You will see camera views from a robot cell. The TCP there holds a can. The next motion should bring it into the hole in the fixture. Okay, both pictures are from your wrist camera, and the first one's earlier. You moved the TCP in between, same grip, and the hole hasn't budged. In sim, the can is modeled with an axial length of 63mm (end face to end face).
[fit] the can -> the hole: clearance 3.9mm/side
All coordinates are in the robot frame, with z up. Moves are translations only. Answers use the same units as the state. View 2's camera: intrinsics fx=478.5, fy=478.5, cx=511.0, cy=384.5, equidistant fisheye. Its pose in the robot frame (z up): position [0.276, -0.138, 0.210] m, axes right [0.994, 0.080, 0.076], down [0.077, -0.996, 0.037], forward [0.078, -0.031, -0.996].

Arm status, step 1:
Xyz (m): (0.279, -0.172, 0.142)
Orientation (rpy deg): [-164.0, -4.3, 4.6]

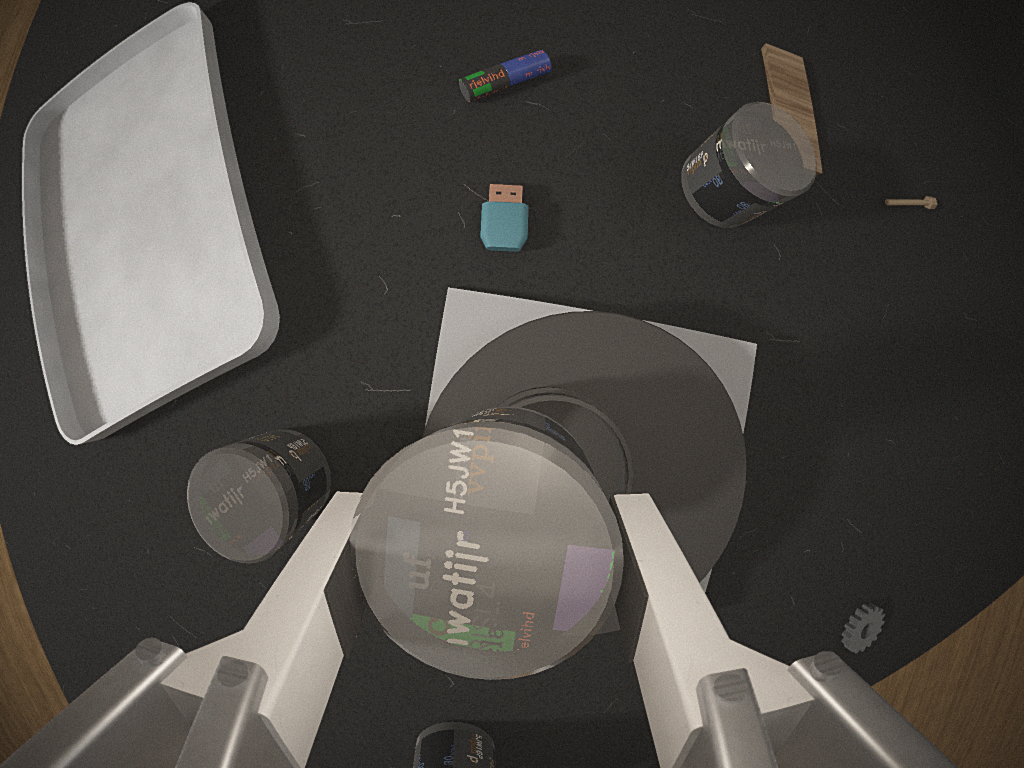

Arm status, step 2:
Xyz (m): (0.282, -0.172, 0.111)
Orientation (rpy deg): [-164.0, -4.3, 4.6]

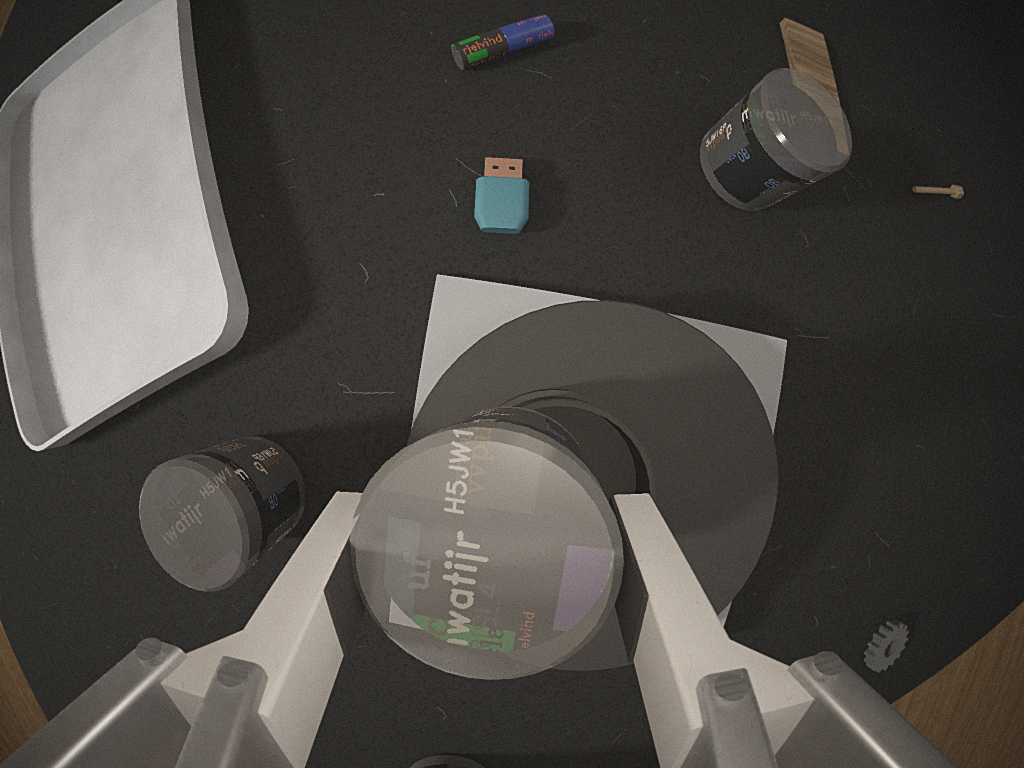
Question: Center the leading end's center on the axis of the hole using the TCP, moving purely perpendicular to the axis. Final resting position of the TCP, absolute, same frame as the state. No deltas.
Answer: (0.297, -0.175, 0.113)

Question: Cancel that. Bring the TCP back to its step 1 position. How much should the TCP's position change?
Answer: (-0.003, 0.000, 0.031)

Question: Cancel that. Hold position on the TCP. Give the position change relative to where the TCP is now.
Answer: (0.000, 0.000, 0.000)
